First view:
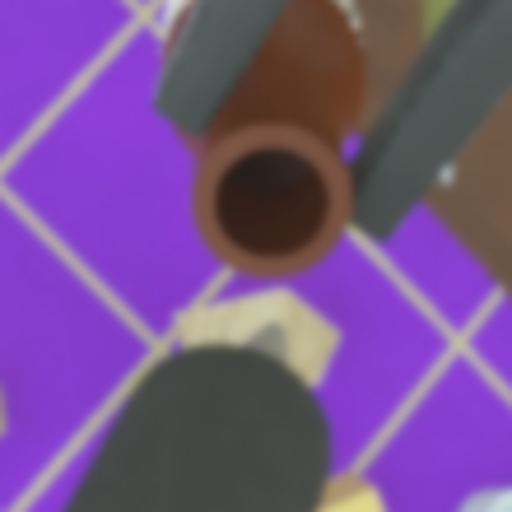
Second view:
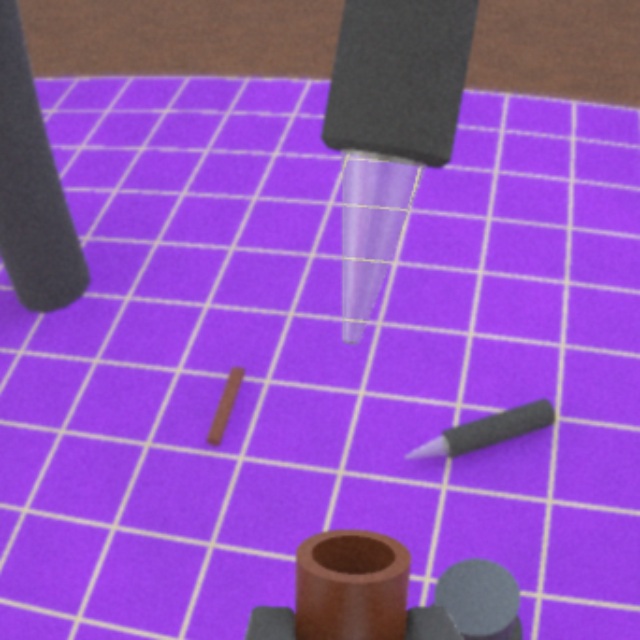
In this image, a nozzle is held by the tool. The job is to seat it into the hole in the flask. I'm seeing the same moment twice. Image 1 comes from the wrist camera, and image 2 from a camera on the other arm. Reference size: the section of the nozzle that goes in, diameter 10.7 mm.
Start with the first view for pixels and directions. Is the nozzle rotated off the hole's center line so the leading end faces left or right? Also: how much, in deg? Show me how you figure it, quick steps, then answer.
Leading end at (274, 333)
30 mm back along its center line: (213, 471)
If it were straight, that would be at (280, 473)
The difference has a component of 67.1 px left
At about 13.65 px/mm, that's 67.1 / 13.65 = 4.9 mm
Its tail end leans asin(4.9 / 30) = 9° that way, so its leading end points right
=> 9 degrees right

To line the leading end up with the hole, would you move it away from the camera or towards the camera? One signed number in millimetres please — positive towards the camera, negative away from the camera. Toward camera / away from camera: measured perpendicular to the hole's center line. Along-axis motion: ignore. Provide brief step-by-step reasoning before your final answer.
The first view: leading end at (274, 333), hole at (271, 203)
The second view: leading end at (350, 342), hole at (353, 554)
Let g be the gap along the axis, d the offset away from the first view's camera, and s the offset to the right in the first view
s ≈ -0.4 mm
In the first view it looks 11.2 mm out along the axis: 0.28 g + 0.96 d = 11.2
In the second view it looks 26.8 mm out along the axis: 0.88 g + 0.36 d - 0.3 s = 26.8
Solving: g = 29.0 mm, d = 3.2 mm
=> 3.2

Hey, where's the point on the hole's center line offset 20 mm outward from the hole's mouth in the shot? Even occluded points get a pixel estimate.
(275, 267)

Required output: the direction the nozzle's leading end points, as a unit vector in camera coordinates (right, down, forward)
[0.26, -0.30, 0.92]

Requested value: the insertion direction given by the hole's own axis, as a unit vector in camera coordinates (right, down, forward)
[0.10, -0.30, 0.95]

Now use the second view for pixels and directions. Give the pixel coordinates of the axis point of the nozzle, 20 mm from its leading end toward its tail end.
(378, 187)

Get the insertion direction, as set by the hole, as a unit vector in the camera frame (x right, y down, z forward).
[-0.04, 0.94, 0.34]

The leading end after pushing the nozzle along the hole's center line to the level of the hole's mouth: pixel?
(342, 544)

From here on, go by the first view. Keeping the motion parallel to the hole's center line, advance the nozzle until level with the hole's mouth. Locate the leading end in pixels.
(268, 233)
